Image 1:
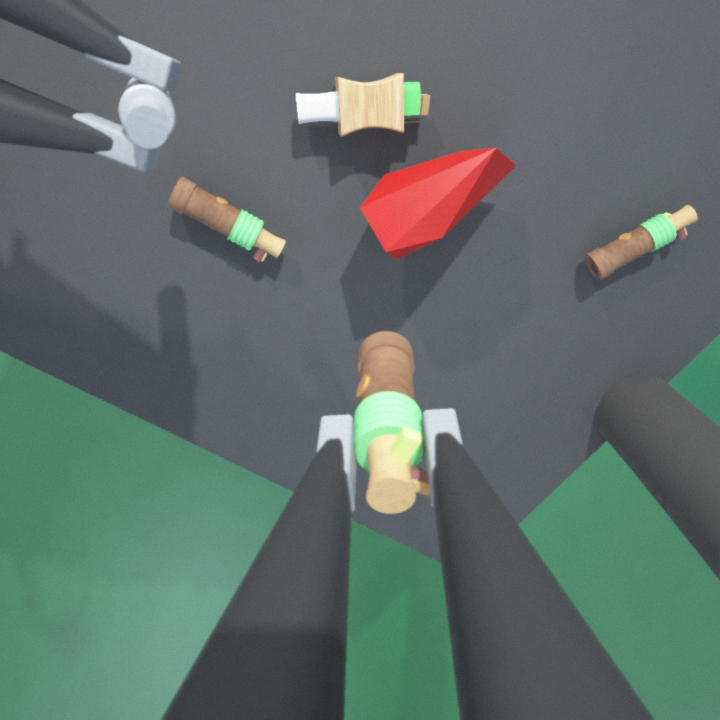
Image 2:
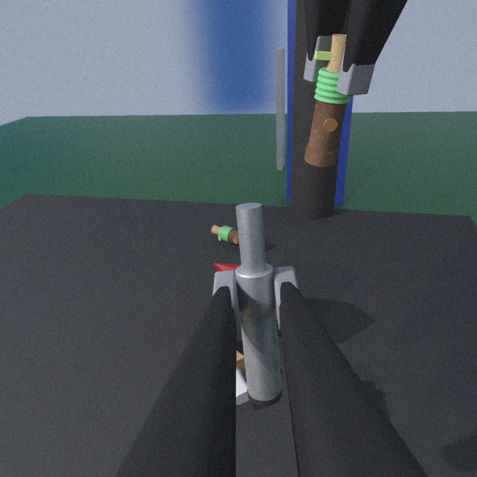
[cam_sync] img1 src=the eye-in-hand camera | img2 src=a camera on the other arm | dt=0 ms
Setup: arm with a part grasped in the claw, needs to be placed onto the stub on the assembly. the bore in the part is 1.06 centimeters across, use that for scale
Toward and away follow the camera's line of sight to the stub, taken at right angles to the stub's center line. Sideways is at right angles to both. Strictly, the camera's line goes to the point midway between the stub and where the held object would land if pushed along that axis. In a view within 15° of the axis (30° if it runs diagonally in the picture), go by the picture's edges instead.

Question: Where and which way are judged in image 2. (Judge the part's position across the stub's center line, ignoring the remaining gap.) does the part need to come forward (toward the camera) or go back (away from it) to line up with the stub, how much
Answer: forward, 94.2 mm
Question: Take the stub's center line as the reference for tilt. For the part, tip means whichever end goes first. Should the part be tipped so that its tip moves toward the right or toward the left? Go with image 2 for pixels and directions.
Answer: Its tip should move toward the right.
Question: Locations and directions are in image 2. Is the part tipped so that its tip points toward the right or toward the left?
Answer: Its tip points toward the left.
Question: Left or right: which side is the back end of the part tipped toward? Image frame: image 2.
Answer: Right
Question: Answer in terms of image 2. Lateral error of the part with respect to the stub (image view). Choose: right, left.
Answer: Right
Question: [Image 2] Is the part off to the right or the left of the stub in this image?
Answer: The right
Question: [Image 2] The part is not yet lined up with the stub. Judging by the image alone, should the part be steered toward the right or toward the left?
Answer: Toward the left
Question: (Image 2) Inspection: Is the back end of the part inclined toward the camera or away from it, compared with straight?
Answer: The back end is inclined 17° toward the camera.
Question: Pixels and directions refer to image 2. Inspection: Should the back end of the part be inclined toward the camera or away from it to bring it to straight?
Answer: The back end should be inclined 17° away from the camera.
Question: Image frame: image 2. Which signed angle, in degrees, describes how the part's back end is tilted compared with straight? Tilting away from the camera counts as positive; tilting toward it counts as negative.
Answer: -17°
